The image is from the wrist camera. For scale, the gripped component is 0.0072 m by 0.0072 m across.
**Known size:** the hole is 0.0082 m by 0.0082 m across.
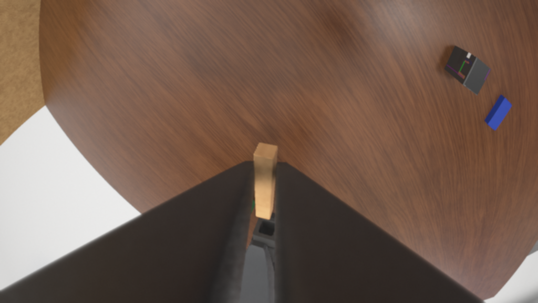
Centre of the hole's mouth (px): (267, 227)
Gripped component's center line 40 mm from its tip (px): (265, 155)
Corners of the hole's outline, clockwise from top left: (262, 219), (277, 223), (272, 236), (257, 231)
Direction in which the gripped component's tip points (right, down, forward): [-0.03, 0.74, 0.67]
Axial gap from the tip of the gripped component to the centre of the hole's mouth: 10.6 mm
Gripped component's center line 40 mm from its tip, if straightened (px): (264, 157)
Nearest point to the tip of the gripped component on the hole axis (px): (267, 218)
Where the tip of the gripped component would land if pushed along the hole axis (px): (264, 221)
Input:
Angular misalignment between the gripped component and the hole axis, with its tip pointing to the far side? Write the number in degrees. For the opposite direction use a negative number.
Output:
-1.2
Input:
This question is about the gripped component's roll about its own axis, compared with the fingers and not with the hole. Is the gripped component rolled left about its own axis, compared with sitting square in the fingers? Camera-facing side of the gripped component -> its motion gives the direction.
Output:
Yes
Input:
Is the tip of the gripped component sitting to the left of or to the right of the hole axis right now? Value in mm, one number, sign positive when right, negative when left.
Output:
-1.8
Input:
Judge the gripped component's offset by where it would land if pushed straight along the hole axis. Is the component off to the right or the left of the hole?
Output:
It's off to the left.
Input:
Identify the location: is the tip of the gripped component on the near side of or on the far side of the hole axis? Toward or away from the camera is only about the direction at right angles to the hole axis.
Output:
Far side
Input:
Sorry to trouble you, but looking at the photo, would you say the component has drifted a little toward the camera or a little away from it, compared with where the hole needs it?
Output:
away
